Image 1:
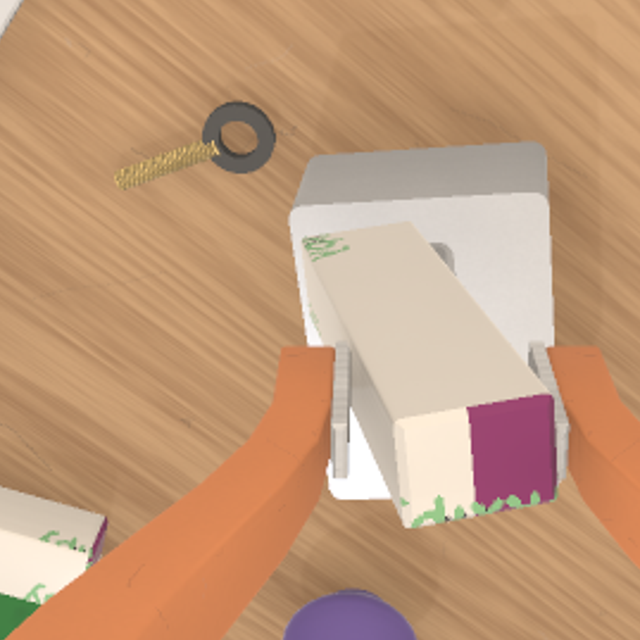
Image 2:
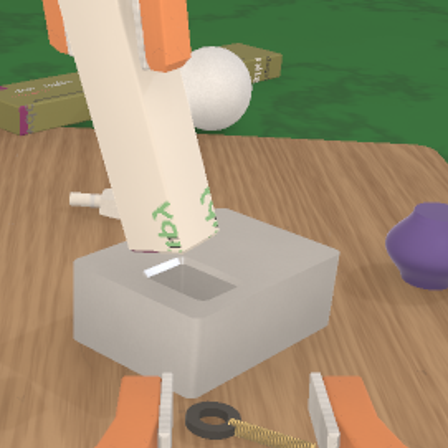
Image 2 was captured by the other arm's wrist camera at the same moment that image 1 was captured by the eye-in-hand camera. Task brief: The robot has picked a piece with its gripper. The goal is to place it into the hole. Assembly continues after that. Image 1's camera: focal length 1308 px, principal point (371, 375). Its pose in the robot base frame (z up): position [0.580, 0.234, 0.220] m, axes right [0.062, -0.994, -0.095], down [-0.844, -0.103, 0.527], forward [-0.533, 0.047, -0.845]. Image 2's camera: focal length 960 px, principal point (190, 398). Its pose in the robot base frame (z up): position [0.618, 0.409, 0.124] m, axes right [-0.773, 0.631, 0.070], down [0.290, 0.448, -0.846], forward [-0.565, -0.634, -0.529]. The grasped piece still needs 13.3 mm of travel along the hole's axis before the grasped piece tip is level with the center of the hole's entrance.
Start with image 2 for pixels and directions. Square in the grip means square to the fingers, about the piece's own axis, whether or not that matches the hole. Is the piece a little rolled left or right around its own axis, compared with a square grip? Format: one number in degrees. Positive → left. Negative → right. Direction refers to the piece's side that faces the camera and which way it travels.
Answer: -6
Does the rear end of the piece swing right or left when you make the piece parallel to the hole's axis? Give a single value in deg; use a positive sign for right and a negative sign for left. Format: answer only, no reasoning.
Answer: 18
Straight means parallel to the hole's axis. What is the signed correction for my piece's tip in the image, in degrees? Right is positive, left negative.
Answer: -18°
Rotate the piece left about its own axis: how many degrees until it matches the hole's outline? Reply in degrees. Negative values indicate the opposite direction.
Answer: -1
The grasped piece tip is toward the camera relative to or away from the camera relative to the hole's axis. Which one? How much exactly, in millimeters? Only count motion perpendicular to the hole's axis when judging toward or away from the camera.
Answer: Toward, 10.7 mm
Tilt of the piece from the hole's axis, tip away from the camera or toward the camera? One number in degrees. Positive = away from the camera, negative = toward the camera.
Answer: -6
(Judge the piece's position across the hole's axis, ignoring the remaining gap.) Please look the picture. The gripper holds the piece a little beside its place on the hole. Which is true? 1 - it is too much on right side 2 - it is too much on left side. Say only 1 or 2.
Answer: 2
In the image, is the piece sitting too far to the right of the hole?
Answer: No
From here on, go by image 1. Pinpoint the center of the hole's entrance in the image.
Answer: (392, 290)
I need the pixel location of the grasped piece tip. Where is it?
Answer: (360, 268)
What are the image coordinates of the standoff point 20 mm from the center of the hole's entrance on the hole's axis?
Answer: (382, 349)
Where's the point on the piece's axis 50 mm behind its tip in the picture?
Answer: (434, 390)
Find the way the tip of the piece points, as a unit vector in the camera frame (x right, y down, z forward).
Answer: [-0.19, -0.38, 0.91]
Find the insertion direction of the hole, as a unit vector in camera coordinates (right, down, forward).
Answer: [0.09, -0.53, 0.84]
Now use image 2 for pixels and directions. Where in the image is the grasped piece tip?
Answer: (174, 243)
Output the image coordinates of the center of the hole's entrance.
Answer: (192, 277)
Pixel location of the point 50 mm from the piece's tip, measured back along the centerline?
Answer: (116, 23)
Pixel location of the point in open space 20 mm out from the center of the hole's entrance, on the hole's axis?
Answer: (198, 202)
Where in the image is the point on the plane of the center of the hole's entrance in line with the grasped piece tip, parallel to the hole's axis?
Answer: (171, 294)
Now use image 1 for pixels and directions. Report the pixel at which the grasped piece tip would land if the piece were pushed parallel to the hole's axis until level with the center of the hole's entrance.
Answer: (368, 232)
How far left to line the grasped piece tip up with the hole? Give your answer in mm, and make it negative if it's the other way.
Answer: -6.0
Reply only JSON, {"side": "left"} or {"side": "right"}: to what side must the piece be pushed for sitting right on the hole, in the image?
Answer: {"side": "right"}
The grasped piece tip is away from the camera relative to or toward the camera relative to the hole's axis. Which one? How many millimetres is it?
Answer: Toward, 10.1 mm
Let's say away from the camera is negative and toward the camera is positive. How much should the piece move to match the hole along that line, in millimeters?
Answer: -10.1 mm
